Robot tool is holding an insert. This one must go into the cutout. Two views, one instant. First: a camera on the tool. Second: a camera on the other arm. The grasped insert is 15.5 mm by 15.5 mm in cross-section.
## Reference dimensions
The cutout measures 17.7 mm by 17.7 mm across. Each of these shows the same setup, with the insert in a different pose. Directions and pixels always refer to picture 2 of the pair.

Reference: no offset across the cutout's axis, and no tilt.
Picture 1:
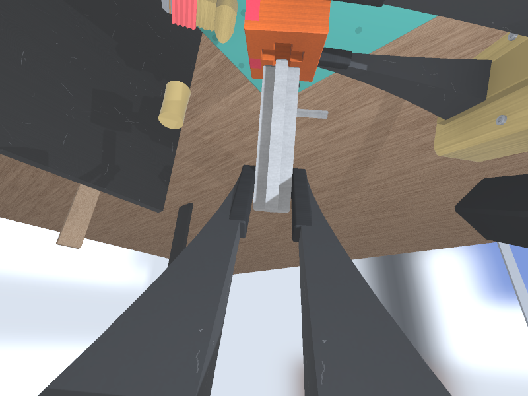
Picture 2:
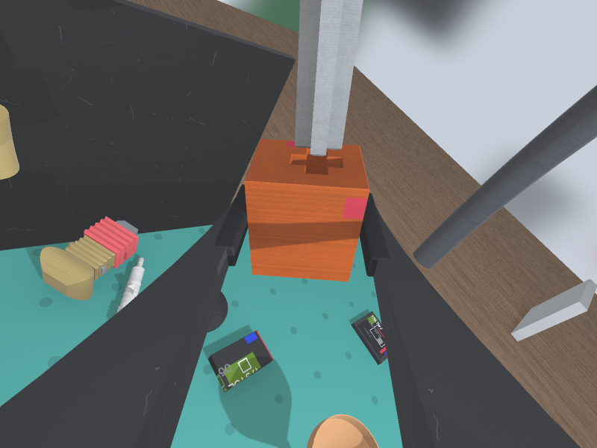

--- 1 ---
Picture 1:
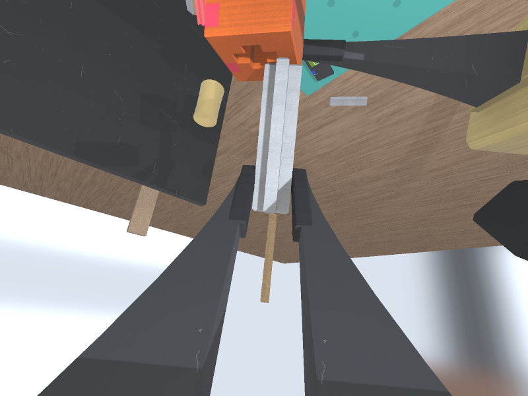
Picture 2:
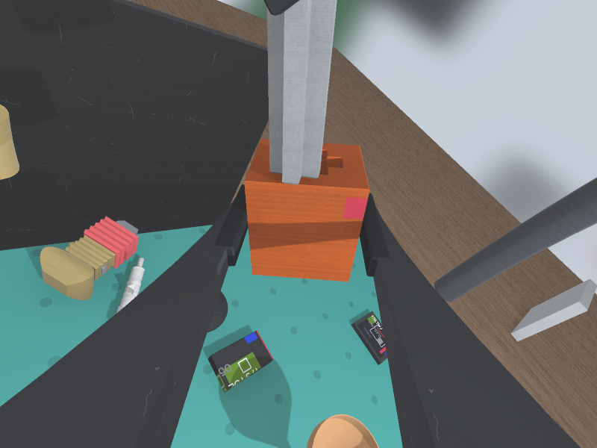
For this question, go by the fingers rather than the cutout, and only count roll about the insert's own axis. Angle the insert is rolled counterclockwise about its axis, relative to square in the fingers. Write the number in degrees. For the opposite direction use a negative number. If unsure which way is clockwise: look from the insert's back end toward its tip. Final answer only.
4
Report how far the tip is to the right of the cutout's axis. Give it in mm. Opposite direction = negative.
-7
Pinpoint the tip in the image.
(295, 173)
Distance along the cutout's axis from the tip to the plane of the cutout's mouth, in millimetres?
0 mm

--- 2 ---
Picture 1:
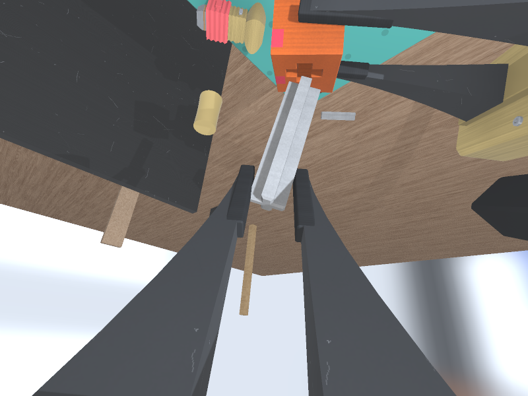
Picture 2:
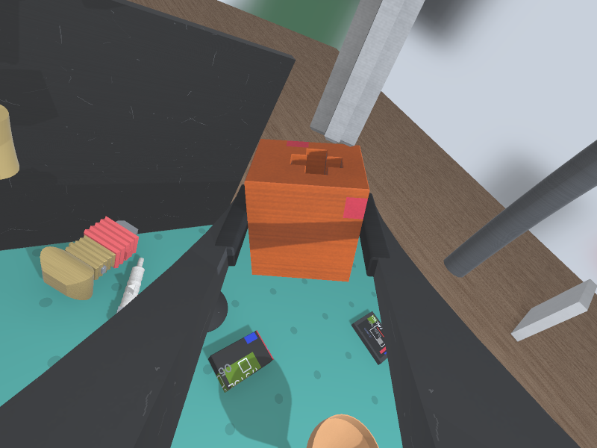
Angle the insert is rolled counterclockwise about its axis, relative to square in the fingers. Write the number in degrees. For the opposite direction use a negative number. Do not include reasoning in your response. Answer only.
-2
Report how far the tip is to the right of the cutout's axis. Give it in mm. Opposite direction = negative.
4
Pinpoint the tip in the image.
(331, 137)
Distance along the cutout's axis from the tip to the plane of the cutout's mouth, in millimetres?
9 mm
